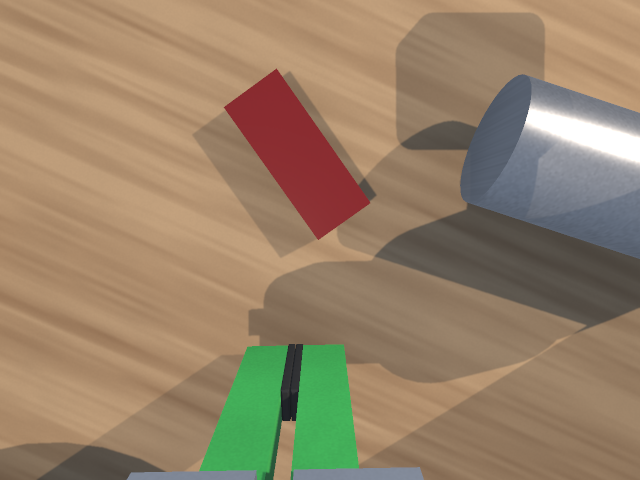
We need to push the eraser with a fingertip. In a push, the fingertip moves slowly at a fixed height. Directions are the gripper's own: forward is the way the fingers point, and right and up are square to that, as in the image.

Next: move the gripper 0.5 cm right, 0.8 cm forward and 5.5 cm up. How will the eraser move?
It slides, and turns counterclockwise by about 10° (seen from above).
